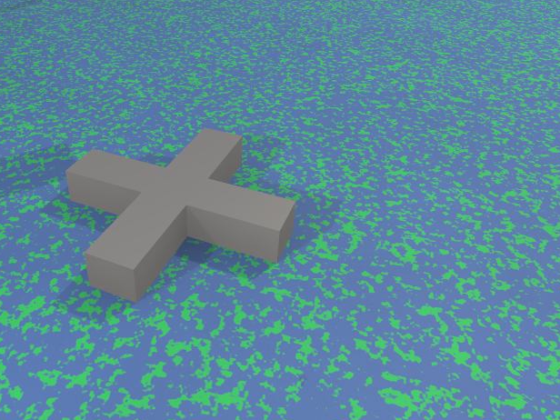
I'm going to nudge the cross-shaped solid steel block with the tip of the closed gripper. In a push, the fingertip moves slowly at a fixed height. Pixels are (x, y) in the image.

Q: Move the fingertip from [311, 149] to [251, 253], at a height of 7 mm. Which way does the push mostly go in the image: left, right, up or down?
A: down

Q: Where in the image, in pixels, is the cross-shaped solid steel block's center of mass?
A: [176, 200]

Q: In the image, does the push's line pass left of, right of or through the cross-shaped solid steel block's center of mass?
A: Right of it

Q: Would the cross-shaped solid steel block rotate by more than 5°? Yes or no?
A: Yes
